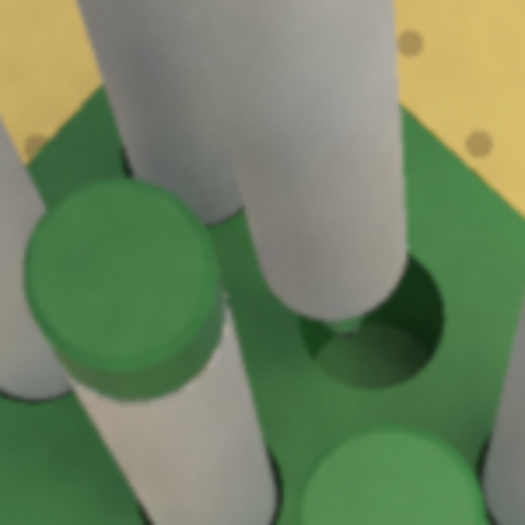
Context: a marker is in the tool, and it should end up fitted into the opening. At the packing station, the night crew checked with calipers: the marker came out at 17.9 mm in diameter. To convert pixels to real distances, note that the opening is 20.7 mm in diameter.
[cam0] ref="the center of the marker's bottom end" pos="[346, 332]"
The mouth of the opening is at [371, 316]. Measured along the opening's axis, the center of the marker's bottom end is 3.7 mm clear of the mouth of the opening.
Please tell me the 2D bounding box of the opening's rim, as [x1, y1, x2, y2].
[298, 243, 445, 389]

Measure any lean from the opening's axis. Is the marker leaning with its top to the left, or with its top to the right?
Top to the left

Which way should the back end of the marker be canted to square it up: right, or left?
It should be canted right.

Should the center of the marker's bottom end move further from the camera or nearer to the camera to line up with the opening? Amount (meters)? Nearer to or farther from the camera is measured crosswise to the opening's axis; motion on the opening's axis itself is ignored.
0.0035 m further

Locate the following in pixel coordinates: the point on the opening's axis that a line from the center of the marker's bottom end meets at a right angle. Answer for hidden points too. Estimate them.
[371, 306]

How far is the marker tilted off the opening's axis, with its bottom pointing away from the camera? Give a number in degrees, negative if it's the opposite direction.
0

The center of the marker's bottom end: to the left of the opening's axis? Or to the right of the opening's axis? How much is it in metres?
0.0036 m left

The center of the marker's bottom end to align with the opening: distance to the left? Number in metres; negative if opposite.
-0.0036

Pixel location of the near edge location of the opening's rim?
[374, 390]

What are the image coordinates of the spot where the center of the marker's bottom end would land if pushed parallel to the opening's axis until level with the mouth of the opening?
[347, 342]

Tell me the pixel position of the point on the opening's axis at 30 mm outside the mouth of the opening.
[370, 223]
